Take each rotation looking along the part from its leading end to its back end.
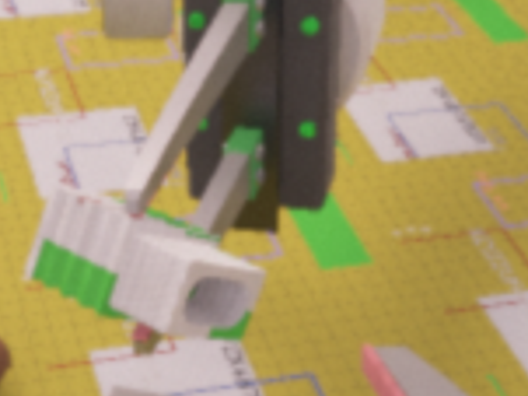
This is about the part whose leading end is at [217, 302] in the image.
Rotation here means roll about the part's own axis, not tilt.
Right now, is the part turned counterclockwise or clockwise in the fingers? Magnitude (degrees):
29° clockwise
